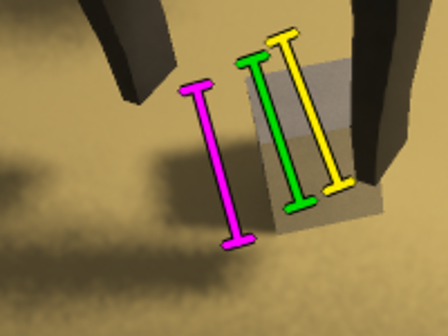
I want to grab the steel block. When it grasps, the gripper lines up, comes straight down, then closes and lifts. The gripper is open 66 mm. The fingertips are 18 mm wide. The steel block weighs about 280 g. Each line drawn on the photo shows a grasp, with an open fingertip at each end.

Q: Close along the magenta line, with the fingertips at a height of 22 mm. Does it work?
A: No
